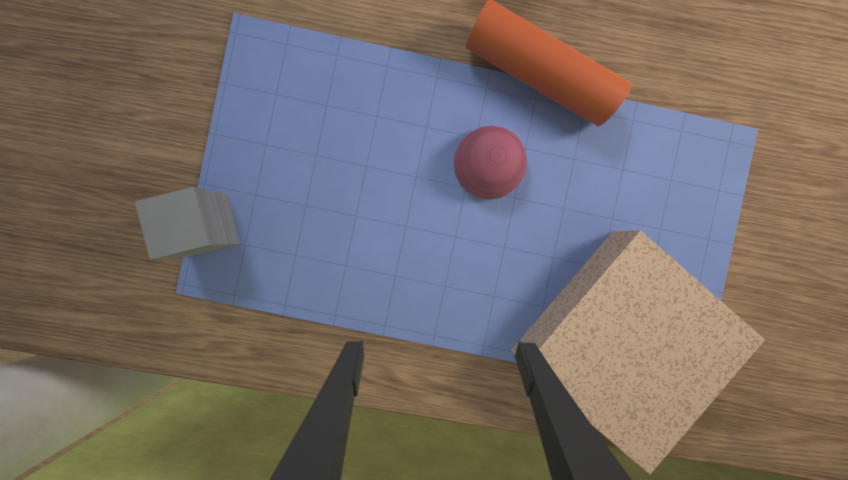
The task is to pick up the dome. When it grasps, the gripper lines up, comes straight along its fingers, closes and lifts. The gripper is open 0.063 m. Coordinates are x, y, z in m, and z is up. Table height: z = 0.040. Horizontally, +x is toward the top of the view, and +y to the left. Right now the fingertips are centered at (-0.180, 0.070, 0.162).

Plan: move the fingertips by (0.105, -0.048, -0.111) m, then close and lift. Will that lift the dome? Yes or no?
Yes
